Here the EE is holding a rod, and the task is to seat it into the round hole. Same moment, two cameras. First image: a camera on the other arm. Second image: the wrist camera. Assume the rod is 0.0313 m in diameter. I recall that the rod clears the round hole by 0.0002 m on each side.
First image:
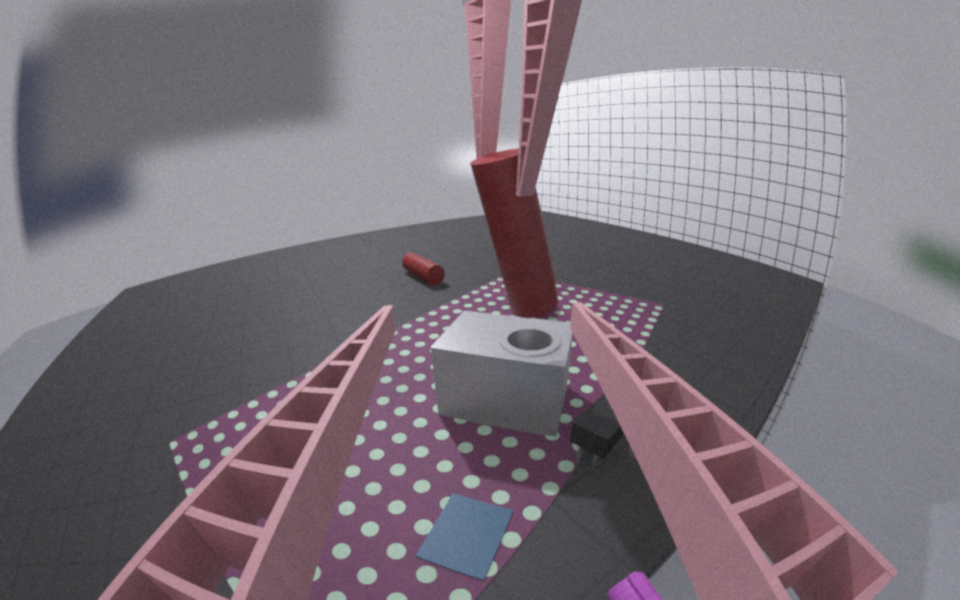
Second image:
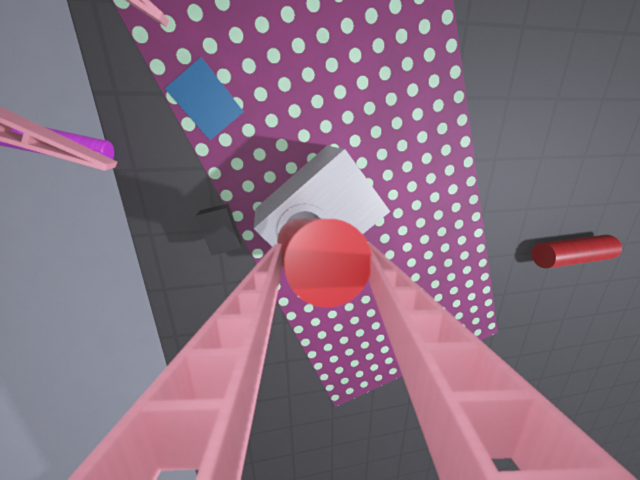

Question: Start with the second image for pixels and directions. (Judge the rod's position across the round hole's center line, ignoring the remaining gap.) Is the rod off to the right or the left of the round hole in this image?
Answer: The left
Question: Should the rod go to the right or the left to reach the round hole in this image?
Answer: The right
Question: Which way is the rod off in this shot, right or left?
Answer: It's off to the left.
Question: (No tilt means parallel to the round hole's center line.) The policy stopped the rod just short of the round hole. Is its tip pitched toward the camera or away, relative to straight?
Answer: Its tip is pitched away from the camera.
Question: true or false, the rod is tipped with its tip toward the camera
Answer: false
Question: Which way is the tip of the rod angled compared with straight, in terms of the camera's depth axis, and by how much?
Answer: Away from the camera, 15.9°
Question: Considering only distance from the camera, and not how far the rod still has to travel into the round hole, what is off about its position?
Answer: It is too close to the camera
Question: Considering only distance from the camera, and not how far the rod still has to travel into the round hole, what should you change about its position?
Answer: Move it farther from the camera
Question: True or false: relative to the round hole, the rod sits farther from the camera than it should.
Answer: False
